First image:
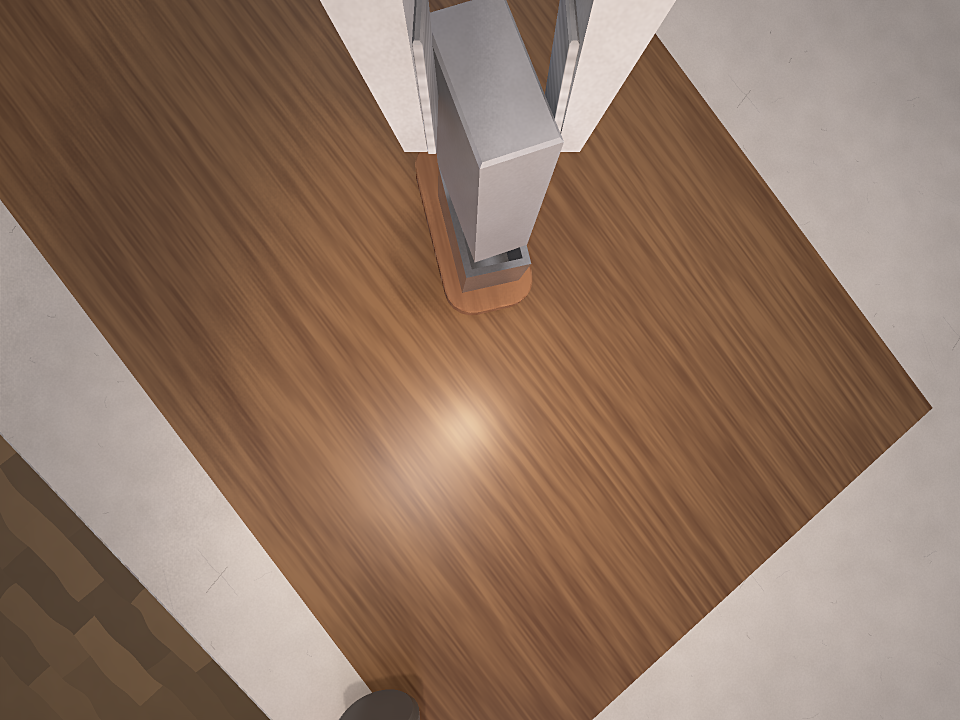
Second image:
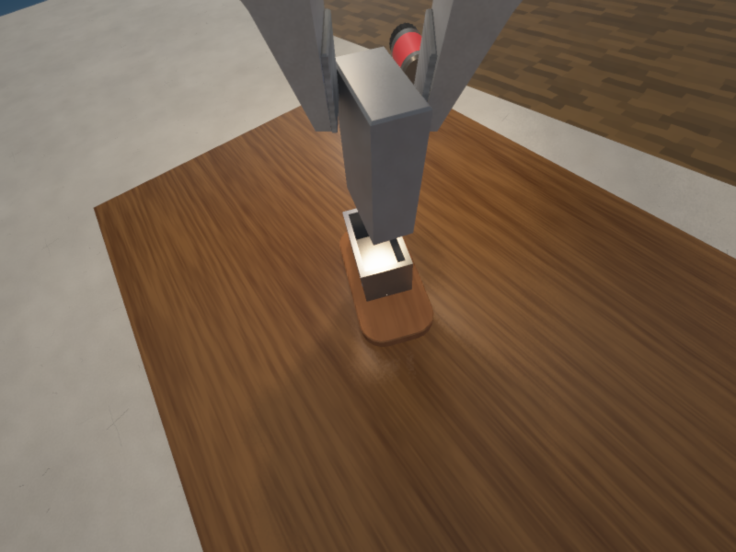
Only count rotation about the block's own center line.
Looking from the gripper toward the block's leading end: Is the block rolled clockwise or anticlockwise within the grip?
anticlockwise
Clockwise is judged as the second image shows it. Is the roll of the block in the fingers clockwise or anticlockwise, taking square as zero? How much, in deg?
anticlockwise, 20°
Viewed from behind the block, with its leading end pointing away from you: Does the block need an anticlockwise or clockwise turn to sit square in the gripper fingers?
clockwise
